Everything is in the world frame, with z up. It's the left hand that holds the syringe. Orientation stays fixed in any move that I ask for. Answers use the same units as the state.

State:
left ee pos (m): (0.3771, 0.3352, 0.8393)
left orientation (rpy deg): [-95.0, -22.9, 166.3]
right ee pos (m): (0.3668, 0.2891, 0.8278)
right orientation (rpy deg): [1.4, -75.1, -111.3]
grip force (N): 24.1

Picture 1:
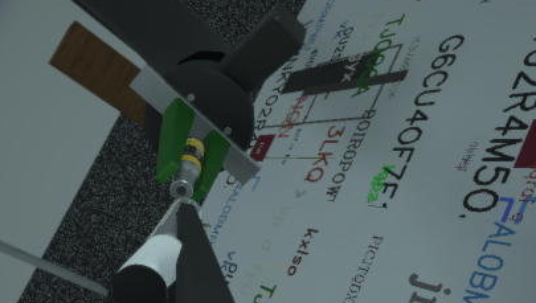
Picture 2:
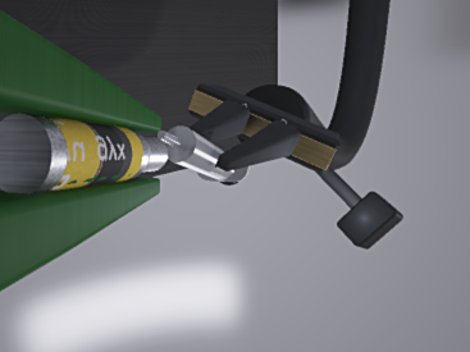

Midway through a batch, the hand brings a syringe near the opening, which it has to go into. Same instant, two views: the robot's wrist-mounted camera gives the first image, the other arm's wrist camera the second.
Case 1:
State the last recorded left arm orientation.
[-95.0, -22.9, 166.3]
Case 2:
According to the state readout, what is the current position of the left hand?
(0.3771, 0.3352, 0.8393)
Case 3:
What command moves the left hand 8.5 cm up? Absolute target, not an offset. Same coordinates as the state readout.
(0.3771, 0.3352, 0.9243)
